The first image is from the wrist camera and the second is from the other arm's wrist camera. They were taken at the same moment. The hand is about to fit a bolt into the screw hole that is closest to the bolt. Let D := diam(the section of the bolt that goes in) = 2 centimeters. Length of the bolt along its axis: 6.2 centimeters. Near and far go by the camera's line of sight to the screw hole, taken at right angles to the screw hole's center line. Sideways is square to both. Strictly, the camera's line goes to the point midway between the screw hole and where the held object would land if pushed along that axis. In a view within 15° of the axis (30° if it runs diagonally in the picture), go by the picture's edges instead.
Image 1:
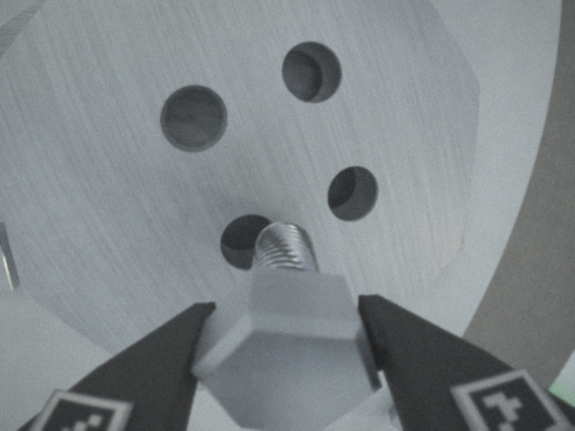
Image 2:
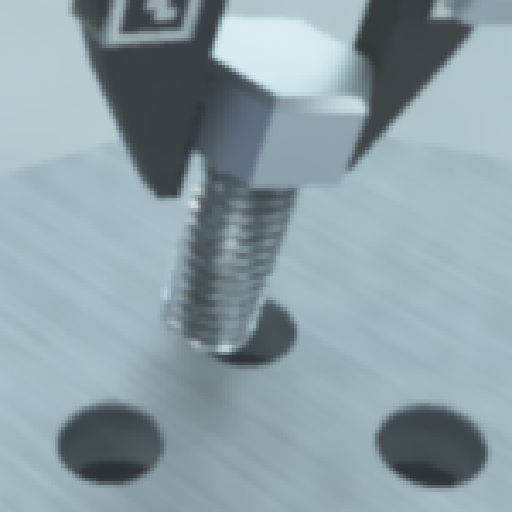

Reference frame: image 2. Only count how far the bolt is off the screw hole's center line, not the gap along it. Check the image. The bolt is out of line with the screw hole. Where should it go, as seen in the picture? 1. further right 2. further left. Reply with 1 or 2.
1
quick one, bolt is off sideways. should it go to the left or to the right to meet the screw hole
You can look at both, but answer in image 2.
to the right
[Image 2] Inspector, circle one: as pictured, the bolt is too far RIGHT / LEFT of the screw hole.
Left
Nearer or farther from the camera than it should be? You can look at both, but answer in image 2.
nearer
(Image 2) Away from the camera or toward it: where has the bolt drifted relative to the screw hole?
Toward it
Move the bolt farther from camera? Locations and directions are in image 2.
Yes
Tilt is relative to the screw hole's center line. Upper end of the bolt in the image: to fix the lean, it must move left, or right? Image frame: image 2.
left
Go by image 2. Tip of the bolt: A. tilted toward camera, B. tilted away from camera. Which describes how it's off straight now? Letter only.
A
